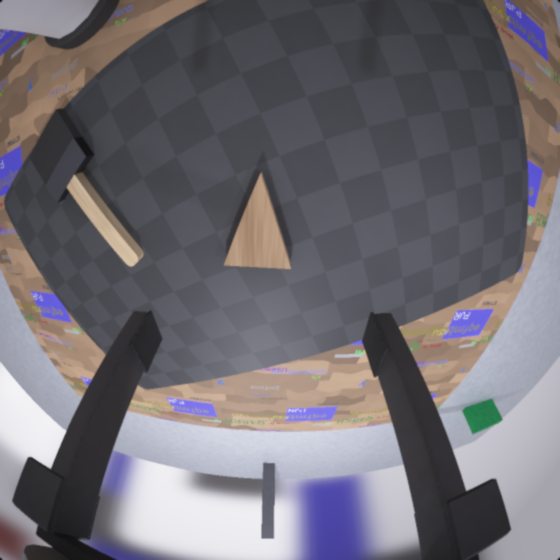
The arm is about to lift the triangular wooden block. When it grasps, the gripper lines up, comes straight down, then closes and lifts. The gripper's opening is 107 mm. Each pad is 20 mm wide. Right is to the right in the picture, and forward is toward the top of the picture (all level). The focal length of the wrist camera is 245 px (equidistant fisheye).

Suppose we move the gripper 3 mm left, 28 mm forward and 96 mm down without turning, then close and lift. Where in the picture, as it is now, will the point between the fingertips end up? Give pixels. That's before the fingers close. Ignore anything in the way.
[262, 213]

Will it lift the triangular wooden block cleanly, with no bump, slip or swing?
No.

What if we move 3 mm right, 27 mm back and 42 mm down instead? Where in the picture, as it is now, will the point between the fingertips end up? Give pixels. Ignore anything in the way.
[269, 315]

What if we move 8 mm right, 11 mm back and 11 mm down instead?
[275, 330]

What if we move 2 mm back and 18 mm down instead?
[260, 309]

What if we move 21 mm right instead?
[302, 328]

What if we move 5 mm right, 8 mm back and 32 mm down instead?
[270, 302]

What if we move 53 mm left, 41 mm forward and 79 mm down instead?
[191, 206]

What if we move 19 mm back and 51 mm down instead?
[264, 298]

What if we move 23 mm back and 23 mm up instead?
[258, 395]
